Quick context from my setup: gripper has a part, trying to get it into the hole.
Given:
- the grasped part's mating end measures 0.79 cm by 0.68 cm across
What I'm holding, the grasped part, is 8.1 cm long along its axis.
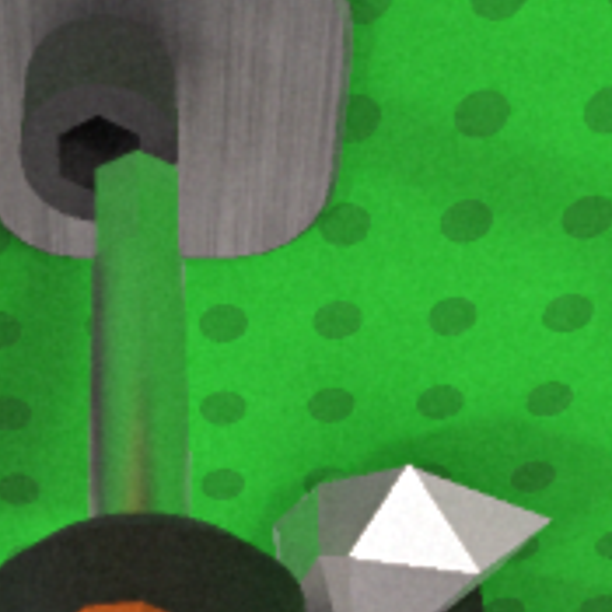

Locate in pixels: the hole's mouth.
x=98, y=155
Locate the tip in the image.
x=137, y=180
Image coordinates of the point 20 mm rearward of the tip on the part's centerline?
x=138, y=366
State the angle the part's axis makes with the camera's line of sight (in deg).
45
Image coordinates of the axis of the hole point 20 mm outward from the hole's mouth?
x=94, y=306
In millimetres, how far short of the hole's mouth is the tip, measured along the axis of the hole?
3.6 mm
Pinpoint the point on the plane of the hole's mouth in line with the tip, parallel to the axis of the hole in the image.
x=137, y=155
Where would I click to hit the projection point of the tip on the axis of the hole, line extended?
x=98, y=181
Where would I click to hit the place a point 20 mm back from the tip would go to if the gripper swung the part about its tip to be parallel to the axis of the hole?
x=136, y=336
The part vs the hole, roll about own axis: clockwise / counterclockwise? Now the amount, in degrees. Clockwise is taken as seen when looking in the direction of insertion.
0°
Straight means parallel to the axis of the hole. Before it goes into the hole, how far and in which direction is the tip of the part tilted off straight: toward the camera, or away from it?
10° toward the camera
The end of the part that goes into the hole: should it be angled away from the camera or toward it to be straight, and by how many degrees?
Away from the camera, 10°
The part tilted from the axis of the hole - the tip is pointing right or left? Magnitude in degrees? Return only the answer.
1° left
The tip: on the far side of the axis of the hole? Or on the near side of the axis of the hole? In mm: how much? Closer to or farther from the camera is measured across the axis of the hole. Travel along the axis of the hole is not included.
0.1 mm to the near side
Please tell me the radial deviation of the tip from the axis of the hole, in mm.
3.3
